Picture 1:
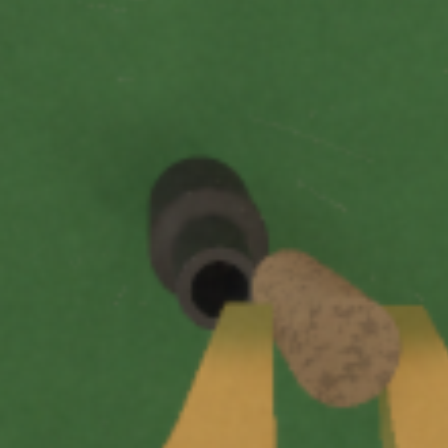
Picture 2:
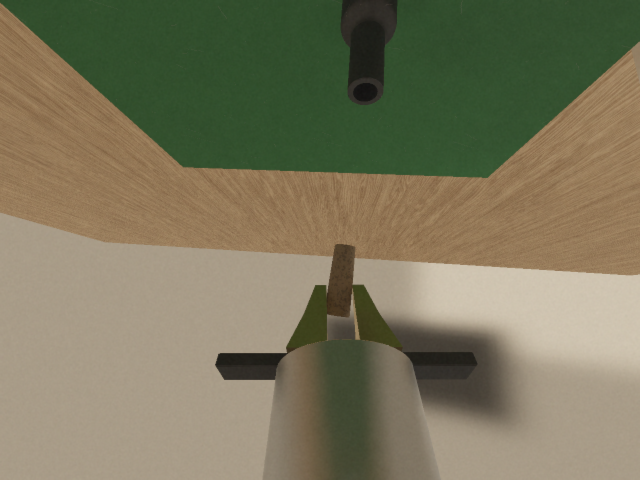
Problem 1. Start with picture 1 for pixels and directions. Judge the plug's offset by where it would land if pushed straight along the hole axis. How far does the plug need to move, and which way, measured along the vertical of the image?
22.8 mm toward the bottom
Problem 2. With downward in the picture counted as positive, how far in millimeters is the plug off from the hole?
-22.8 mm
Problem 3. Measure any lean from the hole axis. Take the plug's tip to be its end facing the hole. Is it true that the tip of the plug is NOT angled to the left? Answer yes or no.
no
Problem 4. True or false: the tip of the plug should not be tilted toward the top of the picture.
False
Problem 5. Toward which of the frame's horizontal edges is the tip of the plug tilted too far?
Toward the bottom edge
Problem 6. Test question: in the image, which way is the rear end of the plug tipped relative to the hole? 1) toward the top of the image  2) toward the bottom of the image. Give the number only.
1
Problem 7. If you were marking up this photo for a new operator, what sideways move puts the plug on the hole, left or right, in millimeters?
Left, 5.8 mm
